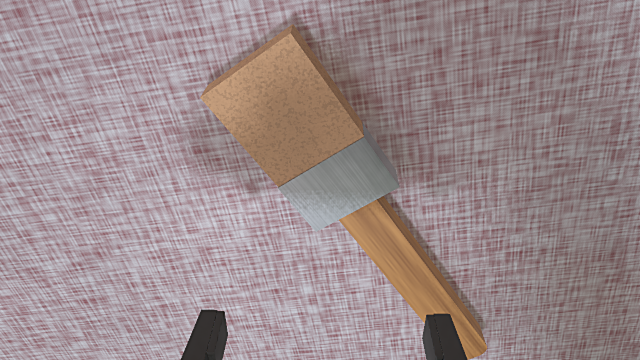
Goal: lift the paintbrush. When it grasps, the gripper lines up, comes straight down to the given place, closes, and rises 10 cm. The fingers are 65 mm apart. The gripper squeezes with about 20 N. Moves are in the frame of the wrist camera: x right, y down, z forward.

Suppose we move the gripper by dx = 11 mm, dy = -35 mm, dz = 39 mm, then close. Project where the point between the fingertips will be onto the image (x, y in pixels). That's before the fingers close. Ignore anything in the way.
[349, 210]

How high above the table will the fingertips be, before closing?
8 mm

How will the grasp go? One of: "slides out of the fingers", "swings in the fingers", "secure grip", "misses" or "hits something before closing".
secure grip

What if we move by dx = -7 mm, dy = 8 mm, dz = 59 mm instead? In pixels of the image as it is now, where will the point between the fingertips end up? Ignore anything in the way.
[307, 301]

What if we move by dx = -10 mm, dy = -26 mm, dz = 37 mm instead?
[300, 233]

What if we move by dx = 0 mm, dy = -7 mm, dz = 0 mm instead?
[325, 302]

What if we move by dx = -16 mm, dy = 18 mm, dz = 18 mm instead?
[281, 357]
